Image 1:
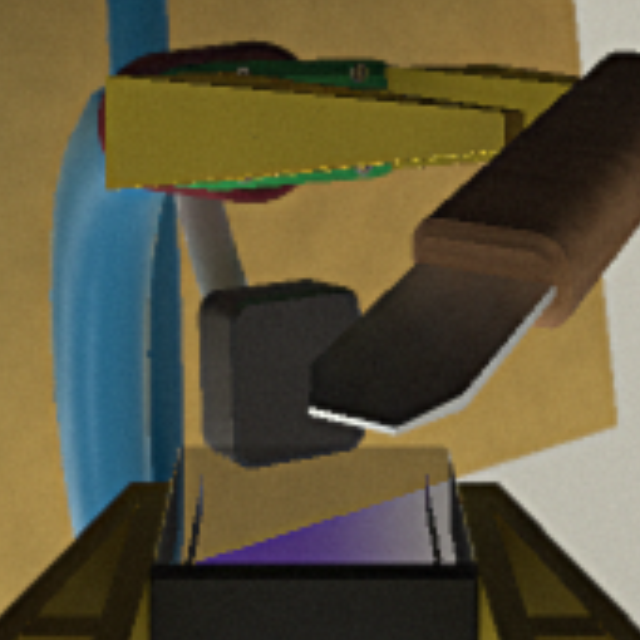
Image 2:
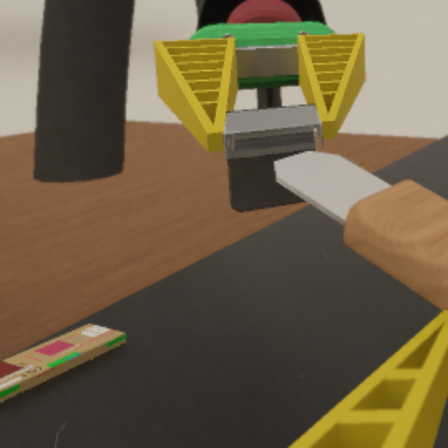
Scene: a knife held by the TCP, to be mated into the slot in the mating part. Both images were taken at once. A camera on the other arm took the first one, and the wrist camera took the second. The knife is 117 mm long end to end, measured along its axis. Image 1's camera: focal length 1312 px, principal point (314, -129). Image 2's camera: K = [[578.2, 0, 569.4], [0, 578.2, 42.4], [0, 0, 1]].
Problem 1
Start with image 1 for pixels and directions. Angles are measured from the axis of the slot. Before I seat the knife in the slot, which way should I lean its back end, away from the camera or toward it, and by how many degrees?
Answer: Away from the camera, by 12 degrees.
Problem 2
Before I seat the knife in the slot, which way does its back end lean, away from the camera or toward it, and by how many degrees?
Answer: Toward the camera, by 12 degrees.
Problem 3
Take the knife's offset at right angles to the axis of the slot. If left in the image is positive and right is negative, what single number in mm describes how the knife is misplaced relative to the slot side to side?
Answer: -4.3 mm
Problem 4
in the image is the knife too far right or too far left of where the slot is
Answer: too far right
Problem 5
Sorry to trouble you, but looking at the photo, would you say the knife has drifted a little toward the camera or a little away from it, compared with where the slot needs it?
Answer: toward
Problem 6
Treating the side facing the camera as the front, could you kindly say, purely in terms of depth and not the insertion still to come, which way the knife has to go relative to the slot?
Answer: Toward the back
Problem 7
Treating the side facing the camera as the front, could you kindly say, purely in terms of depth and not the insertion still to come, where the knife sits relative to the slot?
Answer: In front of it
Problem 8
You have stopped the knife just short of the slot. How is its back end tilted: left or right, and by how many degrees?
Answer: Right, 32°
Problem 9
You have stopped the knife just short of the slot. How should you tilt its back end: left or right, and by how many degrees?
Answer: Left, 32°
